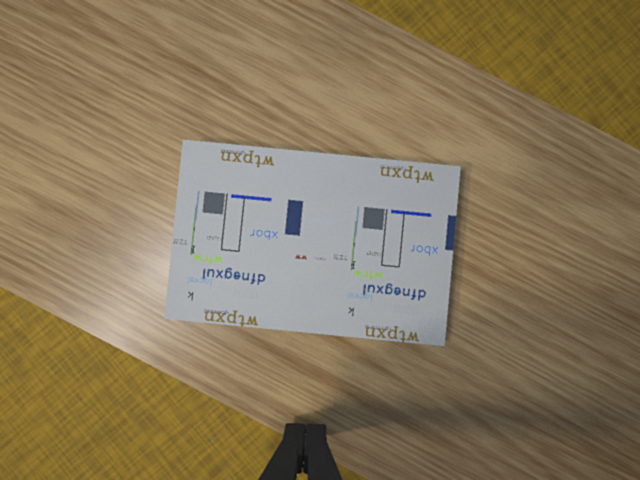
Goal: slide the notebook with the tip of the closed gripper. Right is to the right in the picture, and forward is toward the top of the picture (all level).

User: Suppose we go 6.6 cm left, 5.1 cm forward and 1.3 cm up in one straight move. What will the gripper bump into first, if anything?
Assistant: Nothing
